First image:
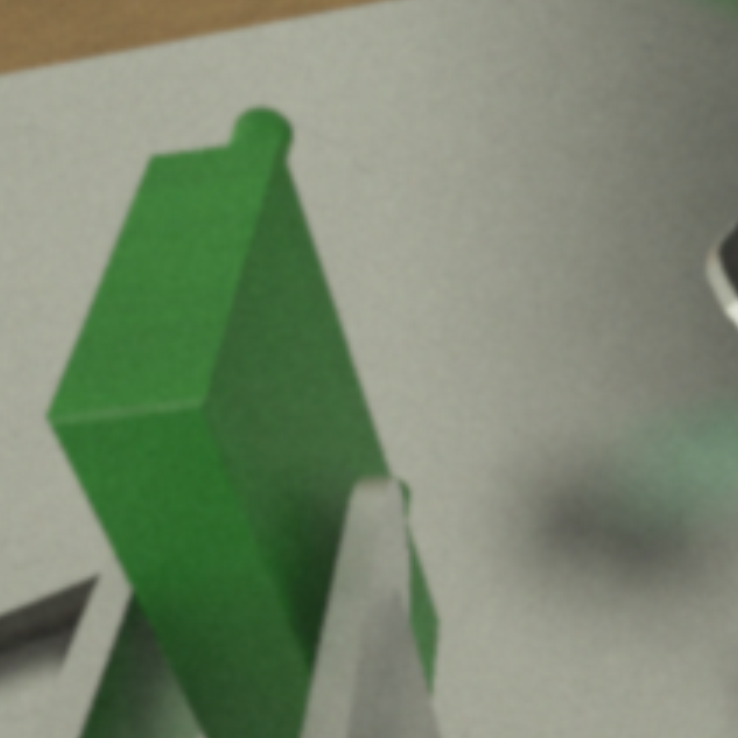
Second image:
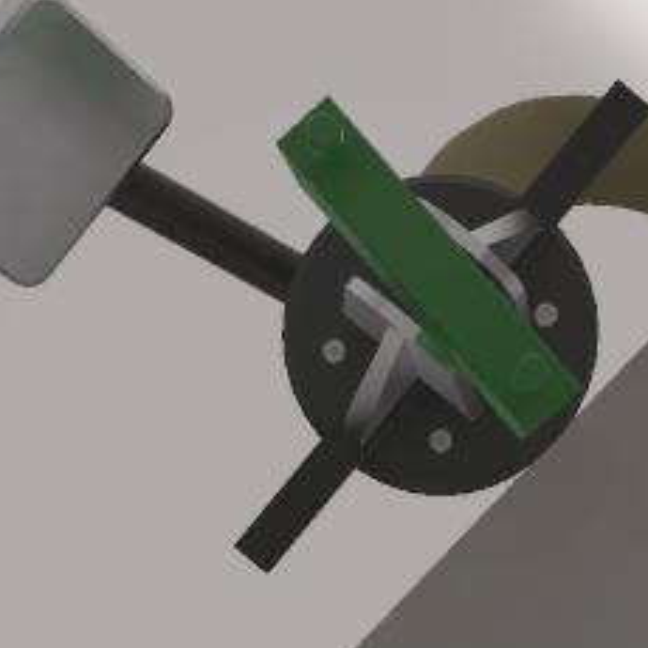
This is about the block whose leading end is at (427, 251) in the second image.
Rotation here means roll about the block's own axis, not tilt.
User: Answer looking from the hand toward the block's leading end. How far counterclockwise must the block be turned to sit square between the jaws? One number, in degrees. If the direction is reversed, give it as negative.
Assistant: -9

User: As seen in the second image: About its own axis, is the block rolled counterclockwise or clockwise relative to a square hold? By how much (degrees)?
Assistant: clockwise, 9°

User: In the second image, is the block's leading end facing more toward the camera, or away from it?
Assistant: toward
